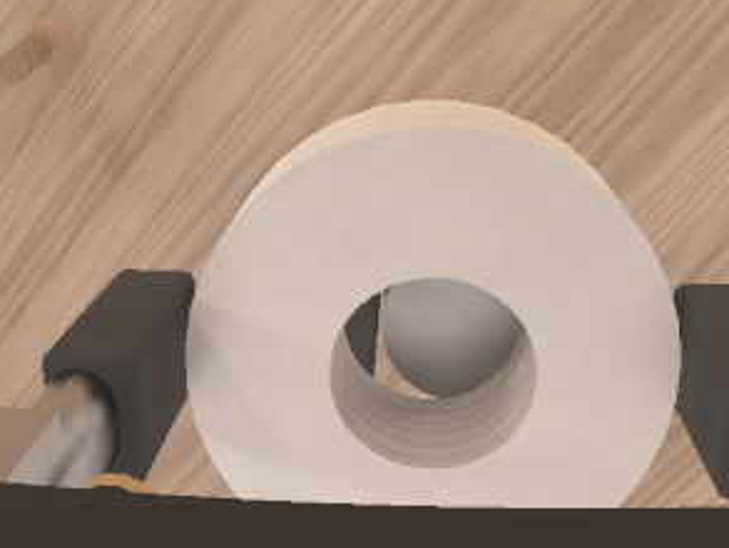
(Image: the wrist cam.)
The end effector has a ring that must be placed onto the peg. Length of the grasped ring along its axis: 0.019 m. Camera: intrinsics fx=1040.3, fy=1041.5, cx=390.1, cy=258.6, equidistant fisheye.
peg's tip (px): [462, 326]
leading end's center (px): [432, 316]
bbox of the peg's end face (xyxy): [381, 248, 543, 401]
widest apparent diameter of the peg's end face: 163 px
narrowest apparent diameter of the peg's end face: 151 px
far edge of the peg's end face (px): [466, 400]
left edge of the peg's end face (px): [381, 331]
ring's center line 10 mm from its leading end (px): [432, 345]
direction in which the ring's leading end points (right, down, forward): [0.03, -0.29, 0.96]
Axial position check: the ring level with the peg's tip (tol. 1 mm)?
yes
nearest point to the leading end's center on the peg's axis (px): [462, 327]
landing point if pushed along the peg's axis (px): [432, 316]
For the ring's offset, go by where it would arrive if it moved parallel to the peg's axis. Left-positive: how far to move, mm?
-4 mm
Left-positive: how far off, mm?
4 mm
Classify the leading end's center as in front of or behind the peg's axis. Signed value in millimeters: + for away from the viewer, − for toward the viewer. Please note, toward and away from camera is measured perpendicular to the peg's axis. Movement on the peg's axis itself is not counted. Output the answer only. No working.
-2
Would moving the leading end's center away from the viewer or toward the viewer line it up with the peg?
away
